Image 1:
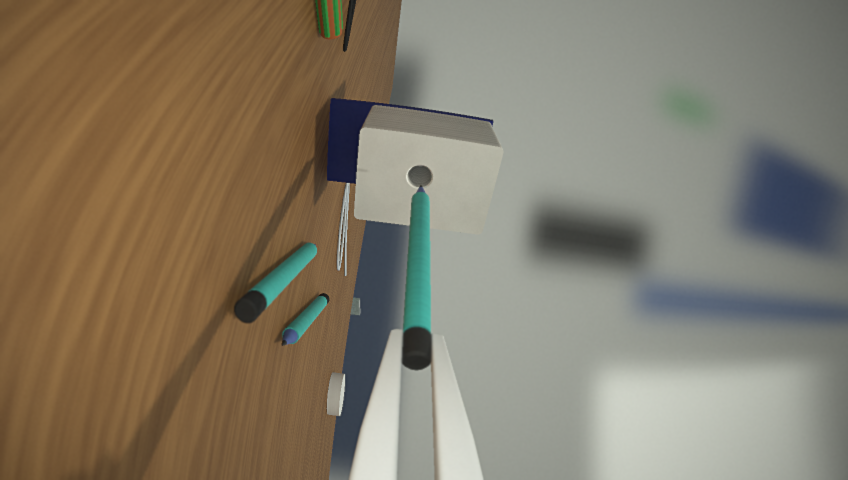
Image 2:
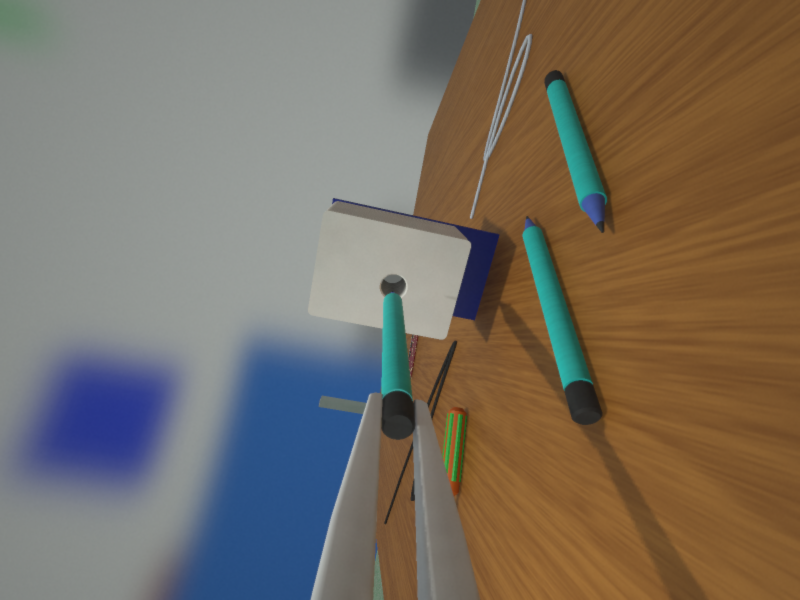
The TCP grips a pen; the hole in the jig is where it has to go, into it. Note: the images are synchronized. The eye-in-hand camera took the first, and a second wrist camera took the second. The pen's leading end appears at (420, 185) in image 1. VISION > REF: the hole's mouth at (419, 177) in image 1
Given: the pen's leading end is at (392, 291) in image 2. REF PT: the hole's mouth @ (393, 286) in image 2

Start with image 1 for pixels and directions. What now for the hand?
It's lined up and straight, so slide it straight in.
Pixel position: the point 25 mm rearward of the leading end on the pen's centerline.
(420, 205)
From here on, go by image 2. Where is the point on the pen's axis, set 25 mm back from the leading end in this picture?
(392, 305)
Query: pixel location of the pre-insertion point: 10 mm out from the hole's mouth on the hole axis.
(393, 291)
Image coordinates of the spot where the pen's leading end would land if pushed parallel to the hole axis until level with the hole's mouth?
(392, 286)
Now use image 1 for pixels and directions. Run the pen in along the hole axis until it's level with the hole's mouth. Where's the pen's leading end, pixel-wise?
(421, 177)
